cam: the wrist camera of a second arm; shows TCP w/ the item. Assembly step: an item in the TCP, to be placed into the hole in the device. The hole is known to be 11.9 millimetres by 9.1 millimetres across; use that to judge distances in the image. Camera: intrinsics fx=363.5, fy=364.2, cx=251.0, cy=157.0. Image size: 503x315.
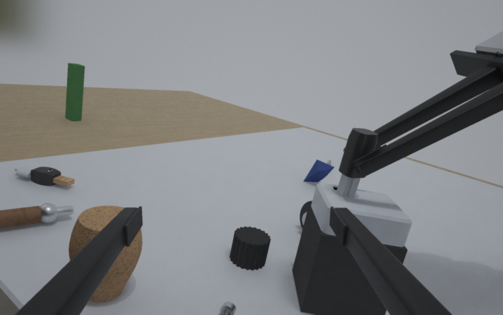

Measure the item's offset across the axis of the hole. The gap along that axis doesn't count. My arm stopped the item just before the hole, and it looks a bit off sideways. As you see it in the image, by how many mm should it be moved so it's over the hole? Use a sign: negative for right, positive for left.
+3.6 mm
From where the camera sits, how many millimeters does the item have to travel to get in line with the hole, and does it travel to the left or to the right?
3.6 mm, to the left
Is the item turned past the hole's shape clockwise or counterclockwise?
counterclockwise
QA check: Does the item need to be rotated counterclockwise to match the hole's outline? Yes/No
No
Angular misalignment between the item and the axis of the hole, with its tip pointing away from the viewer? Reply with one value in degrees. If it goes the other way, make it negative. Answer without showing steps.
4
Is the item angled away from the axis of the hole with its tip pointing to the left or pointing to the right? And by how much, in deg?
left, 1 deg
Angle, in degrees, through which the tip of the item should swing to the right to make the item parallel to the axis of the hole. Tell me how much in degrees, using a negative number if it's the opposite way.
1
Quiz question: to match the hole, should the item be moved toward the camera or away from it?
Away from it
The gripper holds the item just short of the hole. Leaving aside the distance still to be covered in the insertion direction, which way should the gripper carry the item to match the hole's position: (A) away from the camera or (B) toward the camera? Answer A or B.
A
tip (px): [345, 193]
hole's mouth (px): [341, 189]
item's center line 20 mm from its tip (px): [353, 167]
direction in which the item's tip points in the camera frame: [-0.19, 0.92, 0.34]
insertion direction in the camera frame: [-0.19, 0.94, 0.27]
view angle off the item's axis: 68 deg
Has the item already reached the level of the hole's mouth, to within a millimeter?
yes
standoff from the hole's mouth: 1.0 mm
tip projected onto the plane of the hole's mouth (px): [345, 194]
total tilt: 4 deg
